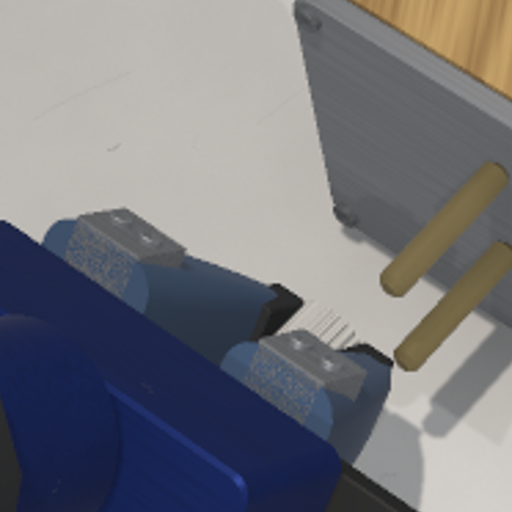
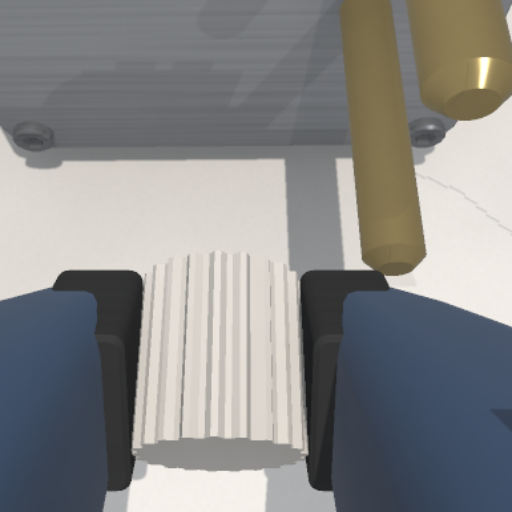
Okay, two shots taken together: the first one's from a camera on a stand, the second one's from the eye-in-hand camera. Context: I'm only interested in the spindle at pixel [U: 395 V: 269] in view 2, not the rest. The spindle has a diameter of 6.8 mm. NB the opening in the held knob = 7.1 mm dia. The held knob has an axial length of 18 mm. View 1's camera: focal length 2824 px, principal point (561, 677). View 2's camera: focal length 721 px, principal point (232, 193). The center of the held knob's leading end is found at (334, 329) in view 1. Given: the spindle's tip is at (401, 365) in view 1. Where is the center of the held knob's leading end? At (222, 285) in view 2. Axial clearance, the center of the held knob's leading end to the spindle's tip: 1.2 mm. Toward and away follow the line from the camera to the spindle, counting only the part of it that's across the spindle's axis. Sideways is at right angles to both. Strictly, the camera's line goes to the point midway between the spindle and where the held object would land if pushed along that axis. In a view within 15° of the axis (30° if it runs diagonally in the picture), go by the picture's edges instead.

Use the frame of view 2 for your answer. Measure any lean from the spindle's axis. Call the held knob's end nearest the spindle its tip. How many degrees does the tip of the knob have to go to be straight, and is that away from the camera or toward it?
2°, toward the camera

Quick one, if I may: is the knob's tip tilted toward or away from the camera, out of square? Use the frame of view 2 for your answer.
Away
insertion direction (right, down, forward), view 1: [0.62, -0.72, 0.31]
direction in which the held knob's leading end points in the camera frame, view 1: [0.62, -0.70, 0.34]
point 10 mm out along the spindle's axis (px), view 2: (406, 362)
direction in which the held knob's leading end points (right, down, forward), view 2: [0.01, -0.86, 0.51]
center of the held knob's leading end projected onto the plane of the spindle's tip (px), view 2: (222, 274)
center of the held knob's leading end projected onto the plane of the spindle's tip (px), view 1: (337, 325)

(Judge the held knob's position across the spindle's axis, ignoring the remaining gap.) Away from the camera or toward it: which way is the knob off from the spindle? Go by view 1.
away
